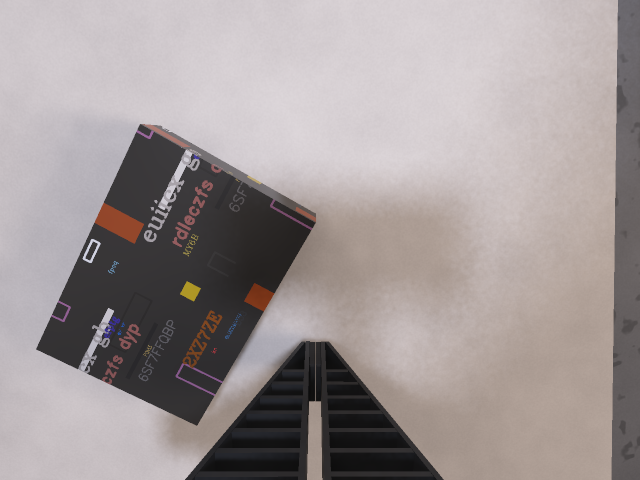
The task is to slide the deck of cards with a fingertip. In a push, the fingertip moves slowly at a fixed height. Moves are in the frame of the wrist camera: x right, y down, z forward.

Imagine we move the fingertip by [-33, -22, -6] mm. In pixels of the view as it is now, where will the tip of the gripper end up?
[227, 303]

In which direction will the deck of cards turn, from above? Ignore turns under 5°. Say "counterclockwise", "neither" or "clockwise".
neither
